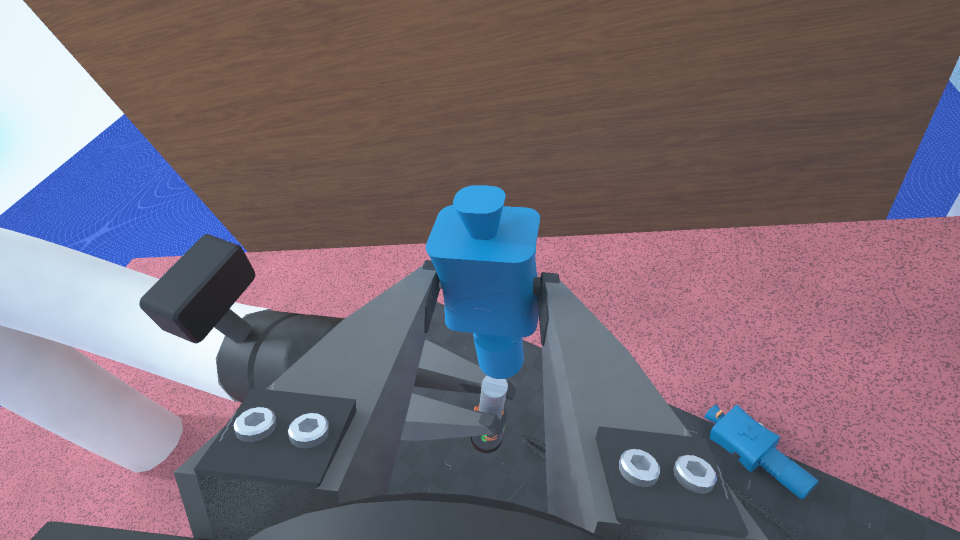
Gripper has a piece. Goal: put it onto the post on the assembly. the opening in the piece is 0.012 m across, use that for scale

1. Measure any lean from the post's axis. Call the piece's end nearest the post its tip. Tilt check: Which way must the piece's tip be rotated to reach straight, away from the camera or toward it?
The tip must be rotated 3° away from the camera.
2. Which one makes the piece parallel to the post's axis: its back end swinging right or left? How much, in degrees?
10° right
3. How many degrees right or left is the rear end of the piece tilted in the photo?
10° left.
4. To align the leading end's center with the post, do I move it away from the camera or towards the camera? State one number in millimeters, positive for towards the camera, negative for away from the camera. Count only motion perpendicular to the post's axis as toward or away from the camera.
-1.2
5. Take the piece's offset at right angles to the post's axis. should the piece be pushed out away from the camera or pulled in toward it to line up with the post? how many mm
pushed out away from the camera, 1.2 mm
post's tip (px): (494, 385)
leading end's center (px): (501, 359)
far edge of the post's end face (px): (496, 373)
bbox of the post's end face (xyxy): [481, 373, 507, 397]
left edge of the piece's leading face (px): (478, 357)
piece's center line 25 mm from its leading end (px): (495, 320)
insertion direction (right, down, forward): [-0.05, 0.63, 0.78]
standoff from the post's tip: 25.9 mm
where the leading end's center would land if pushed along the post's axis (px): (496, 388)
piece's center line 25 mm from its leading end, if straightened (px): (506, 325)
